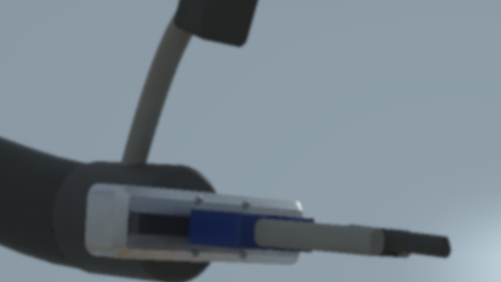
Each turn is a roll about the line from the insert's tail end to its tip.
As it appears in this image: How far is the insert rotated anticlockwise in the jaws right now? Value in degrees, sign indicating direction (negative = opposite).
29
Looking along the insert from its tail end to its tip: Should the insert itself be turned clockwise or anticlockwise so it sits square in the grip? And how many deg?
anticlockwise, 29 degrees
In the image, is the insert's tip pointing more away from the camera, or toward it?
toward
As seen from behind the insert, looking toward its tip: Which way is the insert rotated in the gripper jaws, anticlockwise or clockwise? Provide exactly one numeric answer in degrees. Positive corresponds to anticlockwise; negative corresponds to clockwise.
-29
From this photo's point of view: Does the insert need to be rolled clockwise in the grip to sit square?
yes
